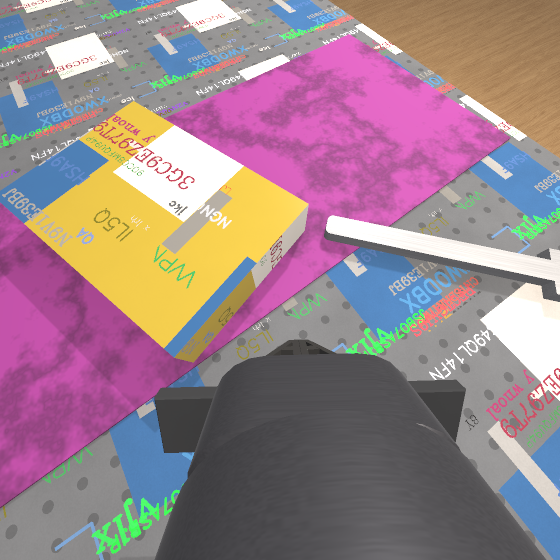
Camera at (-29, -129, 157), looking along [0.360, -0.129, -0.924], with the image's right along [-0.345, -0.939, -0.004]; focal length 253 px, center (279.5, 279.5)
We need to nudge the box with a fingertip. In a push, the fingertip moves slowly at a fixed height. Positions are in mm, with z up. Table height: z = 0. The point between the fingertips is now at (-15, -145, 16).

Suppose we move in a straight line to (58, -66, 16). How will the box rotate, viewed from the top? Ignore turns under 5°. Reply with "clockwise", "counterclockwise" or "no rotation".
clockwise

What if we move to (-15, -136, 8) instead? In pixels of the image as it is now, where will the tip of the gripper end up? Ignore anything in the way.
(283, 354)

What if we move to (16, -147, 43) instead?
(282, 277)
